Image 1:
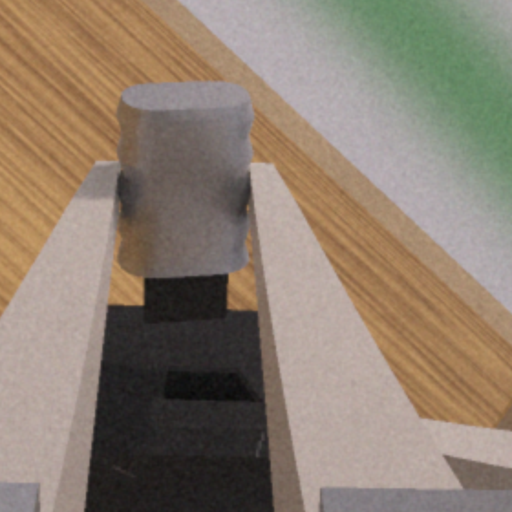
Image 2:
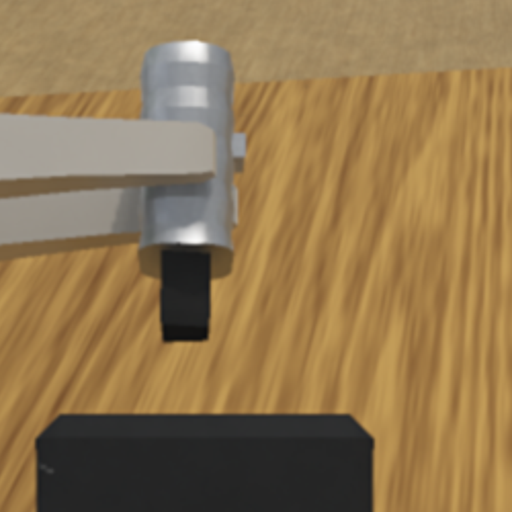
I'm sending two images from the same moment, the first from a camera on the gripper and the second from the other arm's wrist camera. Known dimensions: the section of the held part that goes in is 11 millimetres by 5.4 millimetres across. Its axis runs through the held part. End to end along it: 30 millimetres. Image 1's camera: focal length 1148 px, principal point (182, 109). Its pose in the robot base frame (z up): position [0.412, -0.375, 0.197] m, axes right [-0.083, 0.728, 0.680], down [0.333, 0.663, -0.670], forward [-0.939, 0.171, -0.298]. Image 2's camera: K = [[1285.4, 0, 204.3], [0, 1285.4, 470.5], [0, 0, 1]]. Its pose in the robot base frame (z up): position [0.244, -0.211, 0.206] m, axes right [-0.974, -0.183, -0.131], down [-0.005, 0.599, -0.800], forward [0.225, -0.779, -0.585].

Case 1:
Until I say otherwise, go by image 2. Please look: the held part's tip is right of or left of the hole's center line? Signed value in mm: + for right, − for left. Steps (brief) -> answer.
Leading end at (185, 334), hole at (159, 415)
Gap along the axis ≈ 9.2 mm
Pushed straight in, it lands at (185, 416)
Its miss has a component of 25.7 px right
Scale that way ≈ 9.07 px/mm
Offset = 25.7 / 9.07 = 2.8 mm
=> 2.8

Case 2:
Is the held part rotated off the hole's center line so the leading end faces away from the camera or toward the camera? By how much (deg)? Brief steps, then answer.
Leading end at (185, 334)
30 mm back along its center line: (187, 74)
If it were straight, that would be at (185, 63)
The difference has a component of 9.1 px away from the camera
At about 2.56 px/mm, that's 9.1 / 2.56 = 3.6 mm
Its back end leans asin(3.6 / 30) = 7° that way, so its leading end points toward the camera
=> toward, 7 degrees

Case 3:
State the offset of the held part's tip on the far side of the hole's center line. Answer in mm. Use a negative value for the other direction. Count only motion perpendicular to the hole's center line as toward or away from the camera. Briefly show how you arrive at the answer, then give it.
Image 2: leading end at (185, 334), hole at (159, 415)
Image 1: leading end at (182, 311), hole at (206, 383)
Let g be the gap along the axis, d the offset away from image 2's camera, and s the offset to the right in image 2
s ≈ 2.8 mm
In image 2 it looks 9.1 mm out along the axis: 1.0 g - 0.02 d = 9.1
In image 1 it looks -4.7 mm across the axis (right is positive): -0.96 d - 0.27 s = -4.7
Solving: g = 9.2 mm, d = 4.1 mm
=> 4.1
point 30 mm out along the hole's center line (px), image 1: (239, 178)
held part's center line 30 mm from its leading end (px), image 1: (185, 98)
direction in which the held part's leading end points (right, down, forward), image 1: [-0.01, 0.94, 0.35]
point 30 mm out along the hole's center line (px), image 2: (159, 138)
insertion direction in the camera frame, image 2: [0.00, 1.00, 0.02]
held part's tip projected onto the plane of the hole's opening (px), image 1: (173, 370)

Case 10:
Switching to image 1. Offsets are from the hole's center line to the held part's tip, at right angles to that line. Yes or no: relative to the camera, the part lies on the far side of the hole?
Yes

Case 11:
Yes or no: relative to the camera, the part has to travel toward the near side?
Yes
